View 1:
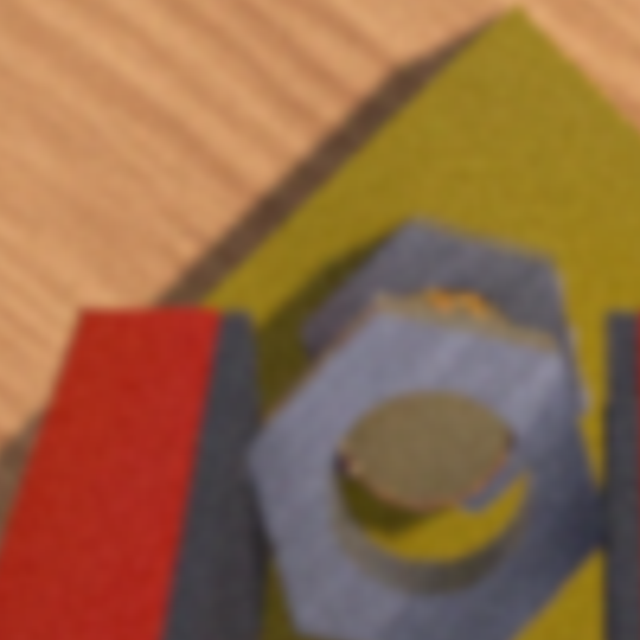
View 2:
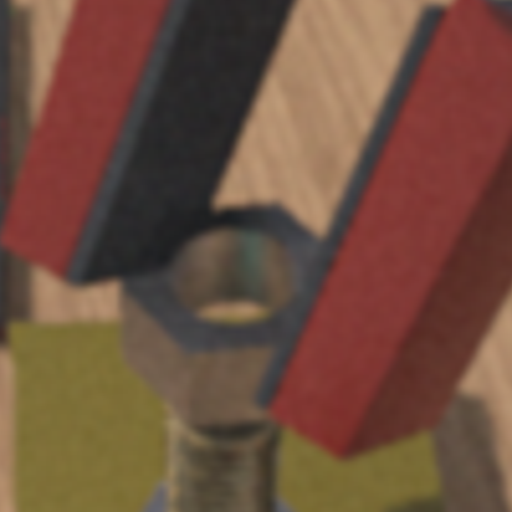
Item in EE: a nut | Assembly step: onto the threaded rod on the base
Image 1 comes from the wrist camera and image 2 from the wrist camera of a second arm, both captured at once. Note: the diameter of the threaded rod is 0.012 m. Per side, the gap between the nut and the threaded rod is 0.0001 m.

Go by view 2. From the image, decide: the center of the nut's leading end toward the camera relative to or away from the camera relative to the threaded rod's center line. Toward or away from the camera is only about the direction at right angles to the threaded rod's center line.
away
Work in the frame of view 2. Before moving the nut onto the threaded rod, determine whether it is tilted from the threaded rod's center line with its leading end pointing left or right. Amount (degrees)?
right, 2°
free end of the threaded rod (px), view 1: (425, 419)
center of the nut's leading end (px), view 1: (430, 463)
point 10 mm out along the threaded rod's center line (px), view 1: (415, 444)
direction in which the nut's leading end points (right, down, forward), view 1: [-0.05, 0.01, 1.00]
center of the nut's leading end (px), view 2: (234, 348)
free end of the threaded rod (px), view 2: (226, 399)
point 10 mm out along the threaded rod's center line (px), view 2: (229, 332)
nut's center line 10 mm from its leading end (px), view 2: (234, 276)
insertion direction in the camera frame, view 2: [0.01, 0.65, 0.76]
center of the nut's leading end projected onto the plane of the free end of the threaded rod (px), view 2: (233, 385)
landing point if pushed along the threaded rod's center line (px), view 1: (435, 449)
